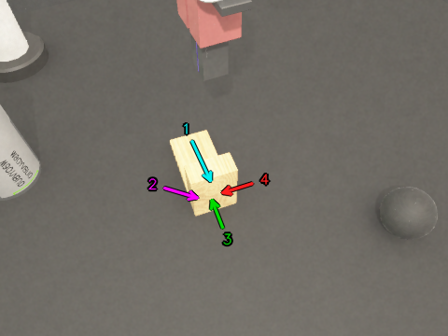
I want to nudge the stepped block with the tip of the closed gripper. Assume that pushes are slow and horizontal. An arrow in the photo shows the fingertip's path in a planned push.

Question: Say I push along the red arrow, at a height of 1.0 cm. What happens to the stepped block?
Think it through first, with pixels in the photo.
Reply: The push goes from (252, 183) to (222, 192).
In the photo, it goes mostly left.
The center of mass is at (206, 176). Projected to the push's height, it's at (207, 182).
The push's line passes below the center of mass.
Pushing left, below the center of mass, turns it clockwise.
Answer: It slides, and turns clockwise by about 20° (seen from above).
